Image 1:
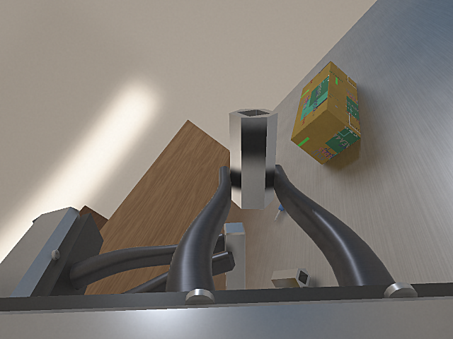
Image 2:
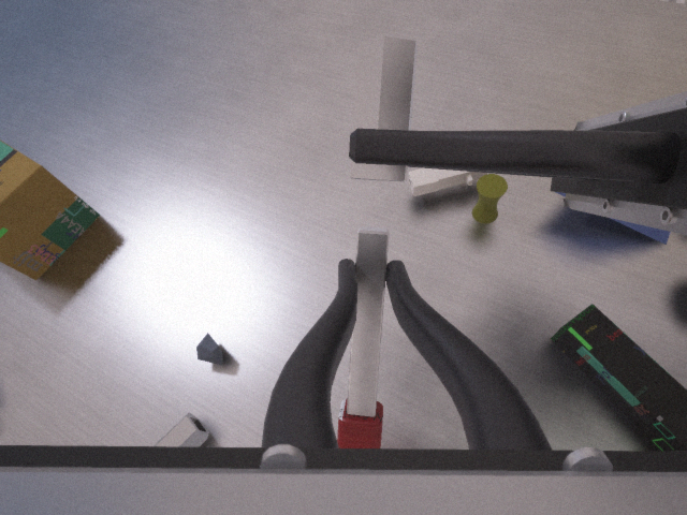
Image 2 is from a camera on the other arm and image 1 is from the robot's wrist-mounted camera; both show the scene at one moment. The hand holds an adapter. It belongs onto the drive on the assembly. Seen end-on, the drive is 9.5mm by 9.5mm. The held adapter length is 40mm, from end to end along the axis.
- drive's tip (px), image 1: (234, 227)
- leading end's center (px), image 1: (252, 199)
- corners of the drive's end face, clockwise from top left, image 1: (225, 223), (241, 222), (243, 232), (226, 233)
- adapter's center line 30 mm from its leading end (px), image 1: (253, 136)
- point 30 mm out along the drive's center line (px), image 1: (233, 169)
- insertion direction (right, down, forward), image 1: [0.02, 0.92, 0.39]
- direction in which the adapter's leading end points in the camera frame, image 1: [0.02, 0.92, 0.39]
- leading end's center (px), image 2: (379, 179)
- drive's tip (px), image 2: (373, 229)
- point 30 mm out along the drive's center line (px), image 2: (380, 127)
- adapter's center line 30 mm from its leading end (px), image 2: (385, 79)
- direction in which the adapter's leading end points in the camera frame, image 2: [-0.05, 0.98, 0.21]
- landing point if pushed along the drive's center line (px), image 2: (375, 225)
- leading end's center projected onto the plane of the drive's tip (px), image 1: (251, 227)
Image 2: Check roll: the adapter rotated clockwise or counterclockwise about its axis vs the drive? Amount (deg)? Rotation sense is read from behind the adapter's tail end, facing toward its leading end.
counterclockwise, 24 deg
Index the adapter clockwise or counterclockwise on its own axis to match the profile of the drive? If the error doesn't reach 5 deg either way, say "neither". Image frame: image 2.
clockwise
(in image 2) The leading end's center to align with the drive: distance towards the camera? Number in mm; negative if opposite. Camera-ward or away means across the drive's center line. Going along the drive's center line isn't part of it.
8.2
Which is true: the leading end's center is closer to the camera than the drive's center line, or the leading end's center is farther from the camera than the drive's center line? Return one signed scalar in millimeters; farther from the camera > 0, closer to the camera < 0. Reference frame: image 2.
8.2
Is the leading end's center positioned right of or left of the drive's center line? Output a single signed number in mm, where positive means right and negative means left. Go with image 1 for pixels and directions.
8.2
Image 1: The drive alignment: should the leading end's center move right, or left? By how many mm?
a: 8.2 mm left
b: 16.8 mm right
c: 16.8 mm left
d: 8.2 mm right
a
